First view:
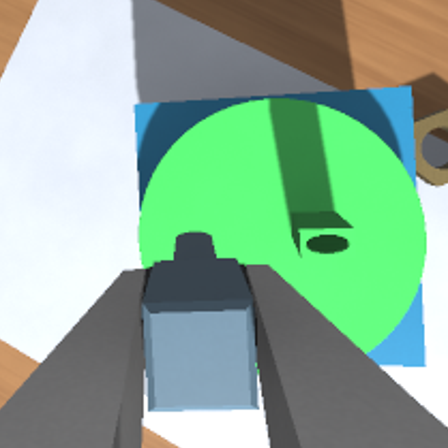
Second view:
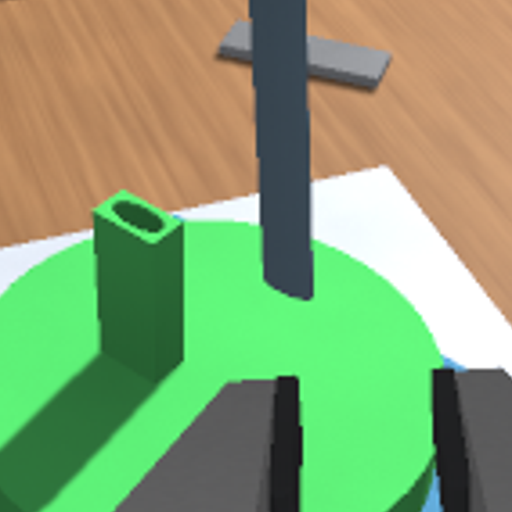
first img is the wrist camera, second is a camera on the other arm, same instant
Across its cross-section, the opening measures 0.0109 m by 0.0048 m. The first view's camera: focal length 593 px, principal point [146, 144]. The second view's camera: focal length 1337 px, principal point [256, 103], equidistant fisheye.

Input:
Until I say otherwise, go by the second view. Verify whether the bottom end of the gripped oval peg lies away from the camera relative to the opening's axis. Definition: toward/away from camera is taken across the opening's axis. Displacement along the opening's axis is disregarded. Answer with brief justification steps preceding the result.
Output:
The second view: tip at [288, 290], opening at [137, 216]
The first view: tip at [193, 237], opening at [327, 243]
Let g be the gap along the axis, d the offset away from the second view's camera, and s the offset to the right in the second view
s ≈ 25.0 mm
In the second view it looks -12.3 mm out along the axis: 0.77 g + 0.63 d - 0.04 s = -12.3
In the first view it looks -19.9 mm out along the axis: 0.21 g + 0.97 d + 0.11 s = -19.9
Solving: g = 5.4 mm, d = -24.5 mm
Answer: No
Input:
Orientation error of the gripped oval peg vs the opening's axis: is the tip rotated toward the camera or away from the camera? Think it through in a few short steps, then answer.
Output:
Tip at [288, 290]
50 mm back along its center line: [277, 5]
If it were straight, that would be at [306, 16]
The difference has a component of 11.6 px away from the camera
At about 3.73 px/mm, that's 11.6 / 3.73 = 3.1 mm
Its back end leans asin(3.1 / 50) = 4° that way, so its tip points toward the camera
Answer: Toward
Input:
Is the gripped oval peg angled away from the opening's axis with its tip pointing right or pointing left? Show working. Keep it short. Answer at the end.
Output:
Tip at [288, 290]
50 mm back along its center line: [277, 5]
If it were straight, that would be at [306, 16]
The difference has a component of 28.6 px left
At about 7.38 px/mm, that's 28.6 / 7.38 = 3.9 mm
Its back end leans asin(3.9 / 50) = 4° that way, so its tip points right
Answer: Right
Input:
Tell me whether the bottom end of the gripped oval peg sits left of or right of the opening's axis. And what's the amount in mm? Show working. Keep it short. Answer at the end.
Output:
Tip at [288, 290], opening at [137, 216]
Gap along the axis ≈ 5.4 mm
Pushed straight in, it lands at [286, 315]
Its miss has a component of 150.9 px right
Scale that way ≈ 6.04 px/mm
Offset = 150.9 / 6.04 = 25.0 mm
Answer: Right, 25.0 mm
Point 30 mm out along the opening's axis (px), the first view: [345, 268]
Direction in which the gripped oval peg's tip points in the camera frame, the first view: [0.07, -0.01, 1.00]
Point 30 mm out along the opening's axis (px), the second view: [134, 71]
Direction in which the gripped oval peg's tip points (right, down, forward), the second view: [0.04, 0.86, 0.51]
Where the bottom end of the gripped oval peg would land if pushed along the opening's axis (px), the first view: [195, 234]
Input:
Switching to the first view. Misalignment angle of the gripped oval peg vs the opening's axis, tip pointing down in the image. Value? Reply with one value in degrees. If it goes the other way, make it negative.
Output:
0
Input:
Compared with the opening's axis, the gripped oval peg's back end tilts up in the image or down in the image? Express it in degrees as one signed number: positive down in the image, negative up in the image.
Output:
0
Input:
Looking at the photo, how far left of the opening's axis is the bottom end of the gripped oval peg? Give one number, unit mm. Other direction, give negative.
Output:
34.9
